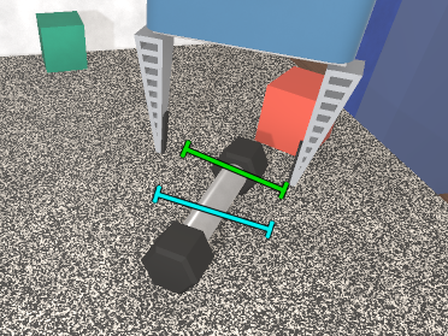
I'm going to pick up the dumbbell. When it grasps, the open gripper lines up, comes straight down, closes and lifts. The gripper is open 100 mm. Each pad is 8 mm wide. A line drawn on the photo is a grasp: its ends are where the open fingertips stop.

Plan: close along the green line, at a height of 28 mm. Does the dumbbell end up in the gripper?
No
